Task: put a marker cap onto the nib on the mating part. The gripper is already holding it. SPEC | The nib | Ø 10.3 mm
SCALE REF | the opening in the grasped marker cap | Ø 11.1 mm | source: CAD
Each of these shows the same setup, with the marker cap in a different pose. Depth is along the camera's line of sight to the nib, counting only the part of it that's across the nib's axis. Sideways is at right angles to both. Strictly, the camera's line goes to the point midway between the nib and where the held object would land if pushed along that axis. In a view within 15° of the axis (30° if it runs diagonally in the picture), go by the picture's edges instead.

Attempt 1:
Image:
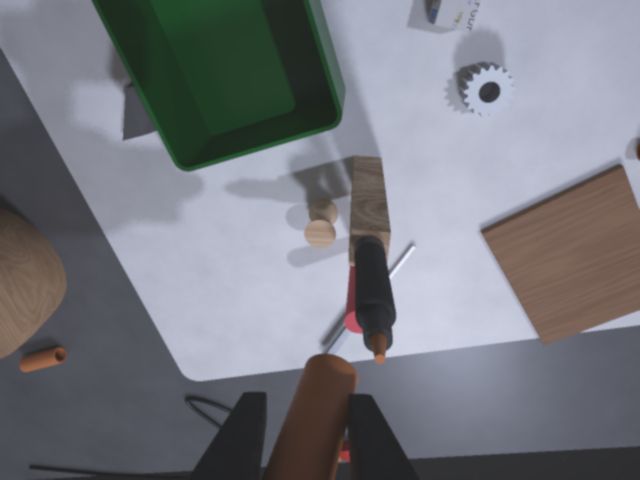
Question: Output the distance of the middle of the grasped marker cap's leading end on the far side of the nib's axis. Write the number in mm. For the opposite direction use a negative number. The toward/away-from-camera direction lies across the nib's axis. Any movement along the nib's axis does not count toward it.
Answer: -3.8
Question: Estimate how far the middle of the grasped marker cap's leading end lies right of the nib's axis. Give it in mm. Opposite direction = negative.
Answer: -13.5
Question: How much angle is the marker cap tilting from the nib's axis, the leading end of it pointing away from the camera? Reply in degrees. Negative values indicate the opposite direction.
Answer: -11
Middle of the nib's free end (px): (380, 359)
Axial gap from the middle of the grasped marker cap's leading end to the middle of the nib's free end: 11.3 mm

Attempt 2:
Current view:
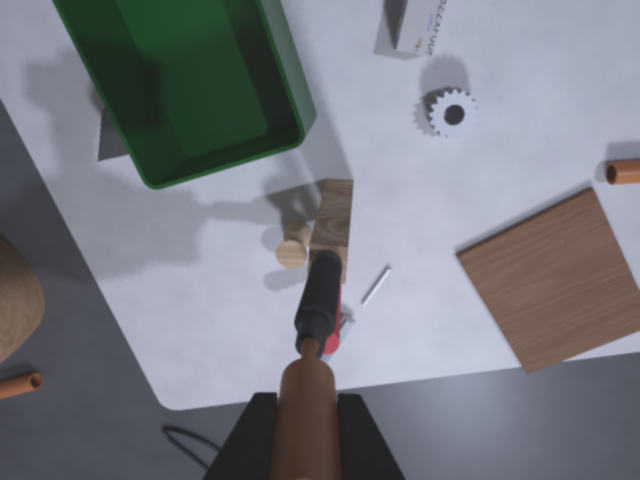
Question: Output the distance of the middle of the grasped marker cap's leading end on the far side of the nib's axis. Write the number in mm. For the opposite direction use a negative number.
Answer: +0.8
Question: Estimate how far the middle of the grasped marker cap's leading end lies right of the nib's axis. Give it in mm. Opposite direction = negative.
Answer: +1.5
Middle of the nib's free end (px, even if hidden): (306, 362)
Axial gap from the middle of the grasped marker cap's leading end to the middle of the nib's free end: 7.2 mm

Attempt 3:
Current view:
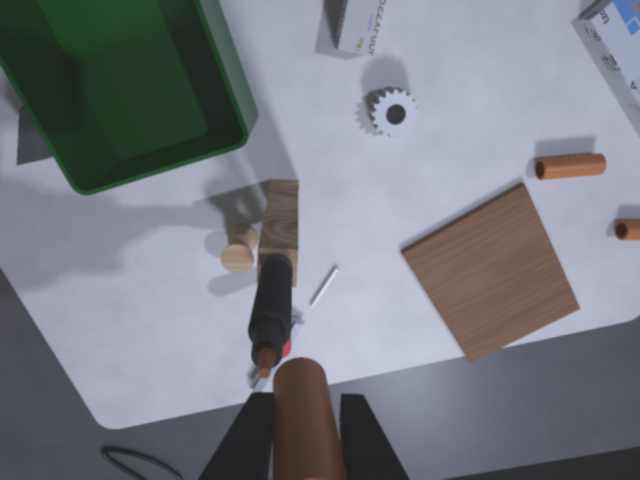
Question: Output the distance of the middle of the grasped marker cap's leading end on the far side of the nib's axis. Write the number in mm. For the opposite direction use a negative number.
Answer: +0.3
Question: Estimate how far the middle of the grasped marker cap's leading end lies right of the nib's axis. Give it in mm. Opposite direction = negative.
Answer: +9.6
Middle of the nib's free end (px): (264, 373)
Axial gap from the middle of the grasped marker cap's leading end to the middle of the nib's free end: 2.4 mm

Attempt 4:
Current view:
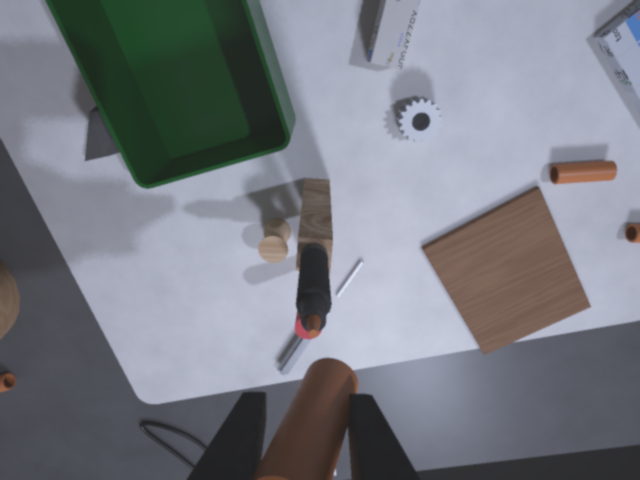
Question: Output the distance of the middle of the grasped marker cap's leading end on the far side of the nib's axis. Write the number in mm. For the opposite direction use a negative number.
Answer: -2.1
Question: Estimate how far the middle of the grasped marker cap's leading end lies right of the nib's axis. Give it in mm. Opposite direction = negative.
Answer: +5.2
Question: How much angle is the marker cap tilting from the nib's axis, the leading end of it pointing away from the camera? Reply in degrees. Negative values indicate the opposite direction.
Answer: 0
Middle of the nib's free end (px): (313, 333)
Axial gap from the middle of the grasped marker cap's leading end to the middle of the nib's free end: 30.8 mm

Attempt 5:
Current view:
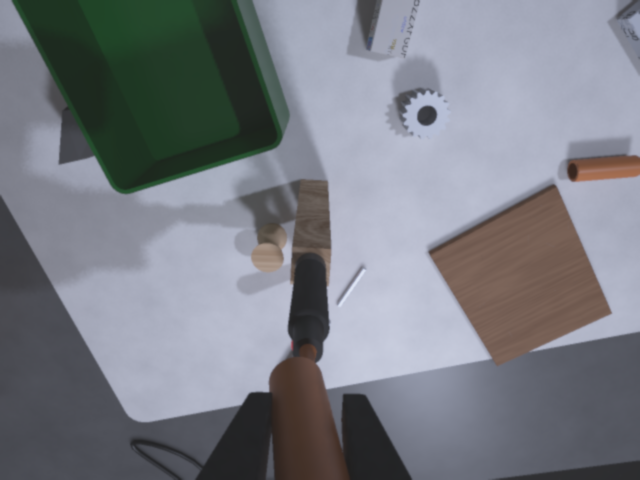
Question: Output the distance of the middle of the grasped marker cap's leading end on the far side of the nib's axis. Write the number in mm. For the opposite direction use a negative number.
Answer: +0.3
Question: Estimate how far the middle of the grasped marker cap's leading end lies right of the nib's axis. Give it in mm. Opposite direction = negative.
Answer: -3.0
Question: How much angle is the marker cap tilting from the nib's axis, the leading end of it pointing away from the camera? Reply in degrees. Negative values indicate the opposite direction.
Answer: -1
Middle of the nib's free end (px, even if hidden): (307, 369)
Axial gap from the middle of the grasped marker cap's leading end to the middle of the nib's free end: 4.8 mm

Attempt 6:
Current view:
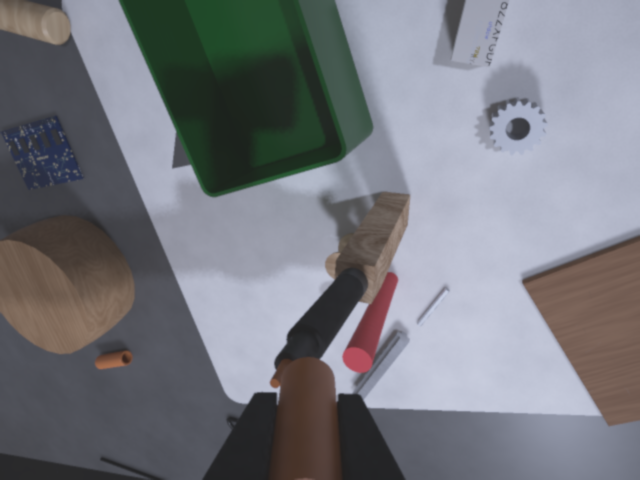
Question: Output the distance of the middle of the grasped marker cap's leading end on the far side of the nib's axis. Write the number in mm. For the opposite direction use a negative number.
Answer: -10.1
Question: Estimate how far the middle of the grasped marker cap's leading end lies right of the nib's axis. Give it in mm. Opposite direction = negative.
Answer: +7.0
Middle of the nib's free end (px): (274, 383)
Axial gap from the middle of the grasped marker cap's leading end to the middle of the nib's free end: 2.5 mm
